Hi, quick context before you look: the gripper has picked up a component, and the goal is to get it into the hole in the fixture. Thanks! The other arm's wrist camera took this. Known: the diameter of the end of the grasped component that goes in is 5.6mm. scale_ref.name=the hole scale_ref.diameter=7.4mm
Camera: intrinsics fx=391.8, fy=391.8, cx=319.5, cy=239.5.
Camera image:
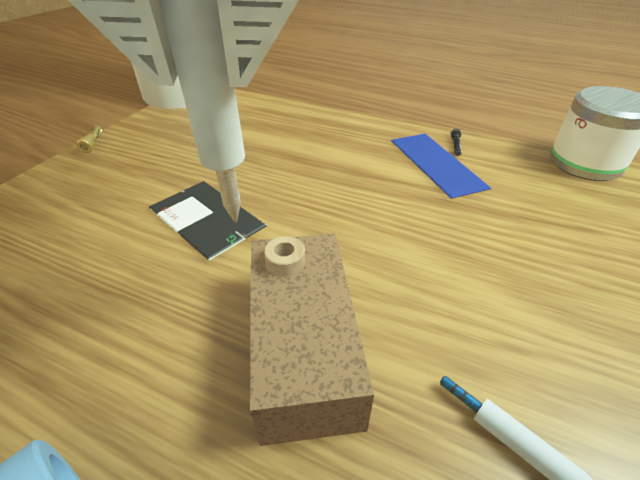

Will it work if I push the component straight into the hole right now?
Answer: No. Tilt the component's upper end 5° further from the camera, pivoting on its leading end. Shift the component 0.0152 m to the right and 0.0053 m nearer to the camera. Then slide it straight in.
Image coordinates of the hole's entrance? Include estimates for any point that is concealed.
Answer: (284, 249)
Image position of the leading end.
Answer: (235, 221)
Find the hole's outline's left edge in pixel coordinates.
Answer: (273, 250)
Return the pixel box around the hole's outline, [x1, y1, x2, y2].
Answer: [273, 242, 294, 256]
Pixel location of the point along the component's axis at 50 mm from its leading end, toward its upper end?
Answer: (205, 76)
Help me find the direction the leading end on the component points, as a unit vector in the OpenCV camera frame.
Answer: [-0.01, 0.69, 0.73]
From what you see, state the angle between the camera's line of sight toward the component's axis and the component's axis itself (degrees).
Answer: 47°
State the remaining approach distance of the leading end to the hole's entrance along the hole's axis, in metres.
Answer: 0.0108 m
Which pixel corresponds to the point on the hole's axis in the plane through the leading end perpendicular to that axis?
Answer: (282, 225)
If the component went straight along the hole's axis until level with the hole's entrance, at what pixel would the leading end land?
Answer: (240, 245)
